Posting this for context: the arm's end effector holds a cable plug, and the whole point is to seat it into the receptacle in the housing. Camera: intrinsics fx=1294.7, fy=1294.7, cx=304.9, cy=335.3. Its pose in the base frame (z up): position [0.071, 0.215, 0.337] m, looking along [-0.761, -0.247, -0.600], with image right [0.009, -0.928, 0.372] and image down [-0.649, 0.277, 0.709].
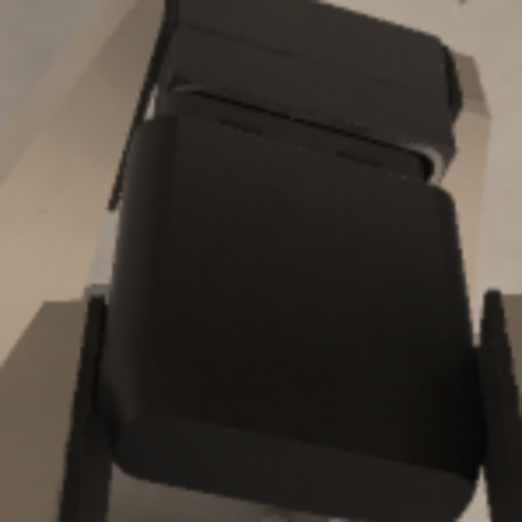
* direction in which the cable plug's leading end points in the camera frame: [-0.02, -0.73, 0.69]

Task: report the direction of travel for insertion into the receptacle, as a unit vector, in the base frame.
[-0.05, -0.36, -0.93]

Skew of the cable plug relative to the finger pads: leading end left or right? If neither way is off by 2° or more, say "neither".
neither

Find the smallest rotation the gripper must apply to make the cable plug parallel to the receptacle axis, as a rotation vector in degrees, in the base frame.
[0, 0, 0]
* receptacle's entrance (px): [306, 141]

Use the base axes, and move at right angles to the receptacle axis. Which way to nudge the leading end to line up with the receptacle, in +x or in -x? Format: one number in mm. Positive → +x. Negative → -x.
-2.2
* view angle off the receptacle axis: 38.2°
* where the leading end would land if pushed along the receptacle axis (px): [292, 125]

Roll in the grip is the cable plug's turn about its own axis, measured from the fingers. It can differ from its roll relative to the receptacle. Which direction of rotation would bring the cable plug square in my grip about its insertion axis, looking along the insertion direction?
Counterclockwise

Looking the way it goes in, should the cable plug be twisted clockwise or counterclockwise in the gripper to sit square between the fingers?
It should be twisted counterclockwise in the gripper.

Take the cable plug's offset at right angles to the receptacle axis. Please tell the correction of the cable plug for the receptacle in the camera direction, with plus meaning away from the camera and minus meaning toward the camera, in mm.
+2.3 mm
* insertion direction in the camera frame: [-0.01, -0.73, 0.69]
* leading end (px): [292, 138]
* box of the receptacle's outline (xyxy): [167, 85, 440, 192]

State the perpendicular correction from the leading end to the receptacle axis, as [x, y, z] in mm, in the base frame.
[-2.2, -1.4, 0.6]
